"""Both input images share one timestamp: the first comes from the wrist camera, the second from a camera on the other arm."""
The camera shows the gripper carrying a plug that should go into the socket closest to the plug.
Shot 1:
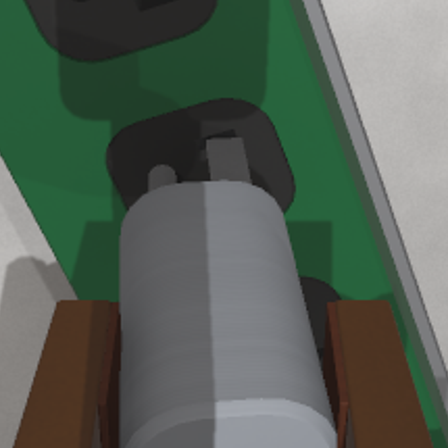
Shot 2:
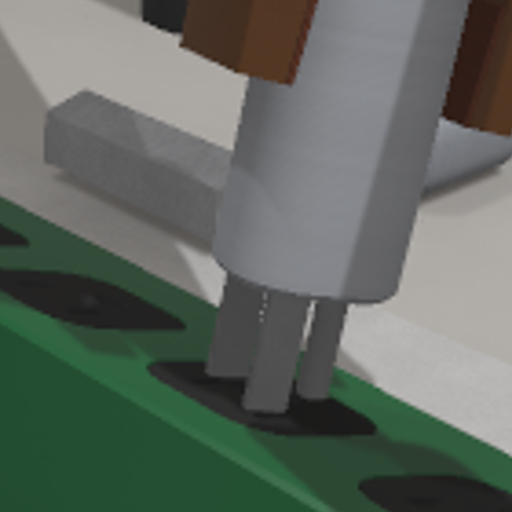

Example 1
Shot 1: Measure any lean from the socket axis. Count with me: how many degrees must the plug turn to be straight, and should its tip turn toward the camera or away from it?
2 degrees, toward the camera.
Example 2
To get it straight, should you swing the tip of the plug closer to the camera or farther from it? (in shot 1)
closer
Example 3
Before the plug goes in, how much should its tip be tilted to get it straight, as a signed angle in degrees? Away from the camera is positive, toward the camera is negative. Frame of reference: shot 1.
-2°
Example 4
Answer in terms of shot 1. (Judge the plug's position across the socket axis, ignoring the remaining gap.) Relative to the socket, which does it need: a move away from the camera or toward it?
away
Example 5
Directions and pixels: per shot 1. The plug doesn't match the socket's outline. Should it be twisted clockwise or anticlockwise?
anticlockwise
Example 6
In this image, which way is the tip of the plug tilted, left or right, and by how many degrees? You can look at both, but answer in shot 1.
Left, 5 degrees
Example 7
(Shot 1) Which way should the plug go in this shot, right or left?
It should go right.
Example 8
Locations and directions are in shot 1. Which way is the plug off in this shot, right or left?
It's off to the left.
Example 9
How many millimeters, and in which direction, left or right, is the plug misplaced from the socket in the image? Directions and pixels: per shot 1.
1 mm, left
